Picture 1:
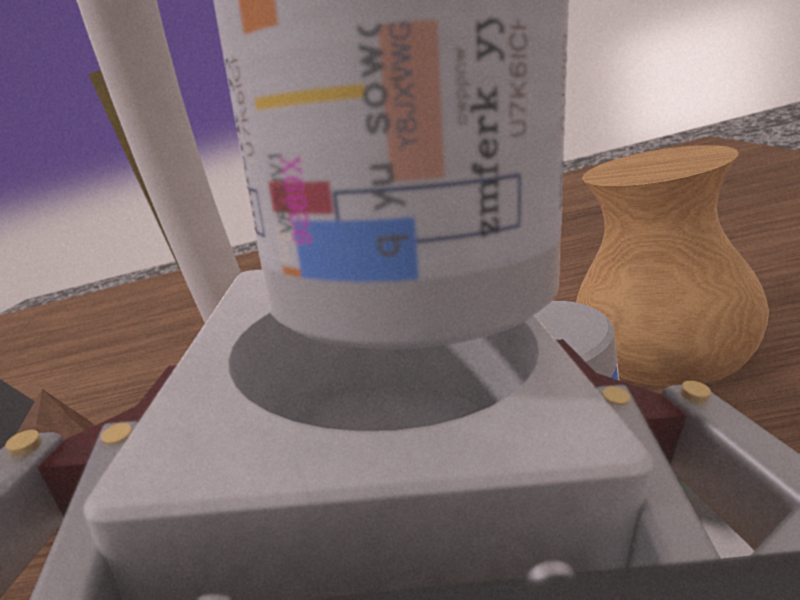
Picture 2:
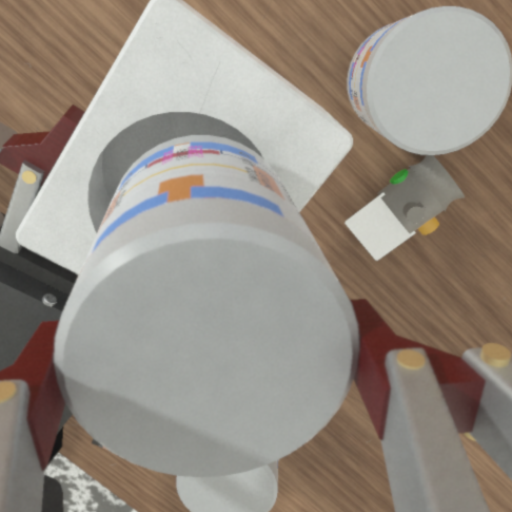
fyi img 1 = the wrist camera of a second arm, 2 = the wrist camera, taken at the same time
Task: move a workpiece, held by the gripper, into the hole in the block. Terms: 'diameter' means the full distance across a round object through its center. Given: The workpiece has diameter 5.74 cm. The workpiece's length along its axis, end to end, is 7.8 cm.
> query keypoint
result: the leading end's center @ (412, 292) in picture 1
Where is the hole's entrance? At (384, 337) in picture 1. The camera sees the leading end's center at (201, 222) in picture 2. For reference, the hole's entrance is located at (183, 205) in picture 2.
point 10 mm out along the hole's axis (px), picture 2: (183, 217)
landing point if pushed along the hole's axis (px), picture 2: (201, 211)
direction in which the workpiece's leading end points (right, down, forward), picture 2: [-0.09, -0.40, 0.91]
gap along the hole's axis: 9.1 mm

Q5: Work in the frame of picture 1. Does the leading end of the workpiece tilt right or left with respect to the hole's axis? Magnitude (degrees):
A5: 2.6 deg right

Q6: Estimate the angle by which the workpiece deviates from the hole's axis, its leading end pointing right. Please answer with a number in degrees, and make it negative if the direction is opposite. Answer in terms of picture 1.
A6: 2.6
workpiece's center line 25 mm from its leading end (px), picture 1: (403, 168)
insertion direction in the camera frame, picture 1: [0.03, 0.92, 0.38]

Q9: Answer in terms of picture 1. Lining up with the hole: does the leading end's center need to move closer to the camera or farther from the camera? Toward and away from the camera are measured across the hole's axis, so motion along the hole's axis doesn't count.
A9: closer
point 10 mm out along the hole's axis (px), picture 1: (382, 292)
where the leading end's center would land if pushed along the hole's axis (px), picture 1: (413, 332)

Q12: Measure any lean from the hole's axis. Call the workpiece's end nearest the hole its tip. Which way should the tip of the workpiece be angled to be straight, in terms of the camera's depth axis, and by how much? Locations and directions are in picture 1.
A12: Away from the camera, 3.0°
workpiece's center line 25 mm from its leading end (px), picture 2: (203, 254)
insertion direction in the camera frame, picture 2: [-0.09, -0.46, 0.88]

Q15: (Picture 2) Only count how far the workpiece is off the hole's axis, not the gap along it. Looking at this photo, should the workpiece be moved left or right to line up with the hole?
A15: It should be moved left.

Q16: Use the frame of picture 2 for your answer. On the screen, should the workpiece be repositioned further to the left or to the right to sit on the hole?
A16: It should be repositioned further to the left.
